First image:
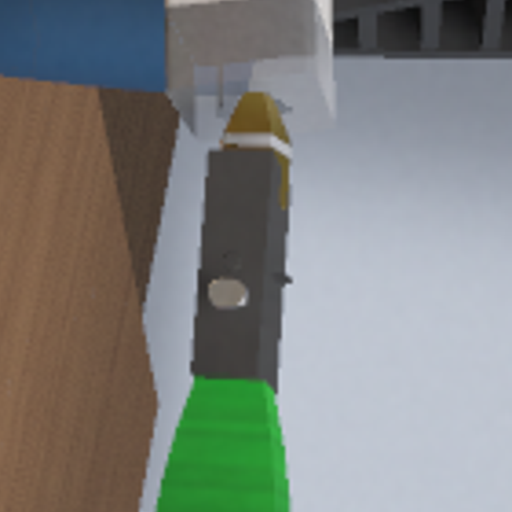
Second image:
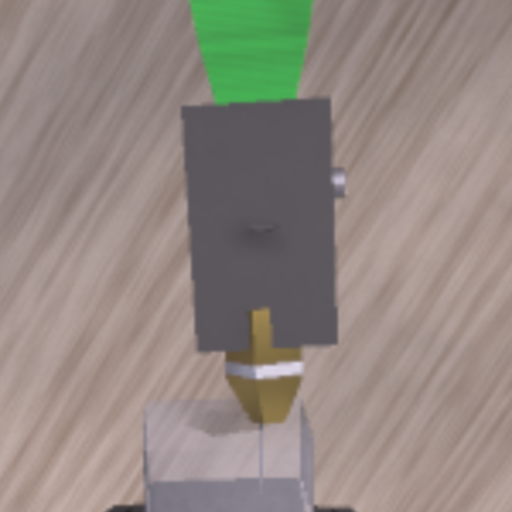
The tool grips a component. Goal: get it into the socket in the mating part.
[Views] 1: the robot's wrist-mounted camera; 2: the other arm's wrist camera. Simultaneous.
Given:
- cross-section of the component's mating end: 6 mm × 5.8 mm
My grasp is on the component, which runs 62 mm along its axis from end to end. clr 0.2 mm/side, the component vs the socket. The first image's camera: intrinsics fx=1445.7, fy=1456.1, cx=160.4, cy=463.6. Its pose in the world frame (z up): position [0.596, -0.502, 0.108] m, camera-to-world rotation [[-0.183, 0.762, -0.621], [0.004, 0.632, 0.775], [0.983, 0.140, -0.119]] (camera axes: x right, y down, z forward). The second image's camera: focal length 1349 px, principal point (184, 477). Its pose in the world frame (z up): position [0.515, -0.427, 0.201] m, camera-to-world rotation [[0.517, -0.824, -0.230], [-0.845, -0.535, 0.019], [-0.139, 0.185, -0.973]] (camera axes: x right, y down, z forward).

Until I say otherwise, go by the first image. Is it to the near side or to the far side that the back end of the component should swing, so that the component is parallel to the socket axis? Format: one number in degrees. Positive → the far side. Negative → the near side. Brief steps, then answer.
If it were straight, the component would be seen about 68° from end-on
It's seen about 71° from end-on
Its back end leans 71 - 68 = 3° to the far side, so its tip points to the near side
Answer: -3
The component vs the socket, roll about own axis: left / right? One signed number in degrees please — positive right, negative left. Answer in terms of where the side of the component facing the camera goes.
+2
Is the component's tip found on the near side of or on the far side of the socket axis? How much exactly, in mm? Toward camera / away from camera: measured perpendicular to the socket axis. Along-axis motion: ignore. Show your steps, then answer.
The first image: tip at (256, 97), socket at (253, 109)
The second image: tip at (269, 420), socket at (225, 422)
Let g be the gap along the axis, d the offset away from the first image's camera, and s the offset to the right in the first image
s ≈ 0.3 mm
In the first image it looks -1.0 mm out along the axis: 0.93 g + 0.37 d = -1.0
In the second image it looks 3.4 mm across the axis (right is positive): -0.99 d - 0.14 s = 3.4
Solving: g = 0.3 mm, d = -3.5 mm
Answer: Near side, 3.5 mm
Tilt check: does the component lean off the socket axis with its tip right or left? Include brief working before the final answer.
Tip at (256, 97)
30 mm back along its center line: (229, 461)
If it were straight, that would be at (266, 459)
The difference has a component of 37.4 px left
At about 12.5 px/mm, that's 37.4 / 12.5 = 3.0 mm
Its back end leans asin(3.0 / 30) = 6° that way, so its tip points right
Answer: Right
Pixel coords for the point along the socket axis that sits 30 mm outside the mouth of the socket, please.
(263, 462)
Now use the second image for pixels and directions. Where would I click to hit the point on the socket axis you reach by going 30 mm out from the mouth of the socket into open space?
(218, 16)
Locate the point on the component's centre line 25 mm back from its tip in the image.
(254, 85)
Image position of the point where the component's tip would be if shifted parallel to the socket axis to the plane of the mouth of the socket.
(269, 424)
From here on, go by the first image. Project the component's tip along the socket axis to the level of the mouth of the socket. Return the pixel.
(256, 93)
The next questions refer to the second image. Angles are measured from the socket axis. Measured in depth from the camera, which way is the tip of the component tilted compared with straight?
Toward the camera
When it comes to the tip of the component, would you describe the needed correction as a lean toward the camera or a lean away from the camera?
Away
